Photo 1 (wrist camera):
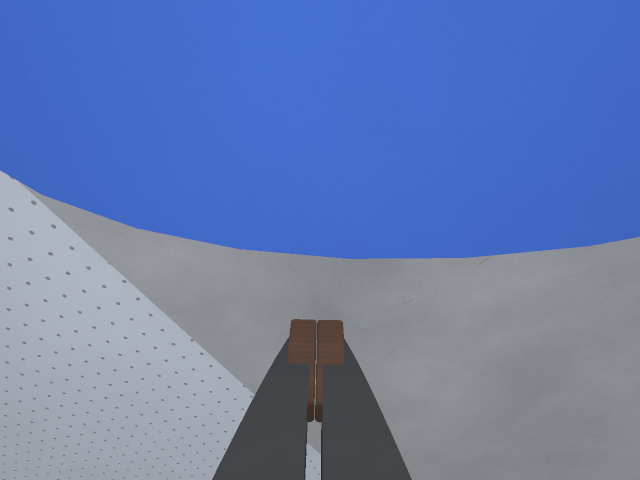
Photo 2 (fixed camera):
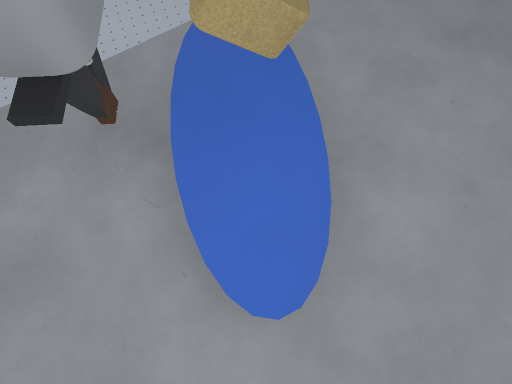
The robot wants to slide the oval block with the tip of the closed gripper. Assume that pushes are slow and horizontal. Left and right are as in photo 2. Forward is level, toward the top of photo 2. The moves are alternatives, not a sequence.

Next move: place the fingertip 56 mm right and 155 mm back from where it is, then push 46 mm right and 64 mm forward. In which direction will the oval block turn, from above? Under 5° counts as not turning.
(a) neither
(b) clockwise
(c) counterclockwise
c

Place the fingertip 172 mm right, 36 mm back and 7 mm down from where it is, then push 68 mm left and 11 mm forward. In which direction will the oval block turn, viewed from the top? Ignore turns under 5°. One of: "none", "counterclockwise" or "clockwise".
none

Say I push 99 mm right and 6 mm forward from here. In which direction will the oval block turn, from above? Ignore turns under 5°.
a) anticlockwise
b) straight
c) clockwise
c

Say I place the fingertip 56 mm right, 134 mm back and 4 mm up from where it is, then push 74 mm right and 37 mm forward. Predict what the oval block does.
It slides, and turns counterclockwise by about 25° (seen from above).

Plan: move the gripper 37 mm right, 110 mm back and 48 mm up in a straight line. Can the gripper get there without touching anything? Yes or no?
Yes

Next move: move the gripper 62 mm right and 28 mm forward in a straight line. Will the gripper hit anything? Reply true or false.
true
